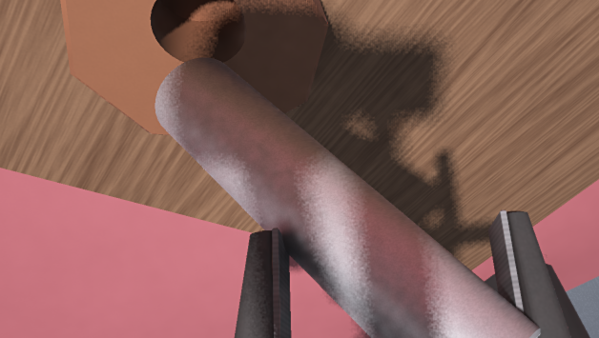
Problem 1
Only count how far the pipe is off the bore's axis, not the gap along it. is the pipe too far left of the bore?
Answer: yes
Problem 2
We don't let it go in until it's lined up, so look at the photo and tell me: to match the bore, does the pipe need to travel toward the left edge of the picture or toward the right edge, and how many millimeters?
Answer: Toward the right edge, 2.2 mm
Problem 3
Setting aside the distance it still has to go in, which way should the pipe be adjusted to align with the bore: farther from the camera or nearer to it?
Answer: Nearer
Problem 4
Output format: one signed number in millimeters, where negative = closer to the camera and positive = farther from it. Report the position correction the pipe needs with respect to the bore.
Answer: -12.7
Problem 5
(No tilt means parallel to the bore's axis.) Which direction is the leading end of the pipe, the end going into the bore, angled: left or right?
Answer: left
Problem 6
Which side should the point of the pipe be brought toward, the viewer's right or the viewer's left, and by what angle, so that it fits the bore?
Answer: The viewer's right, 29°
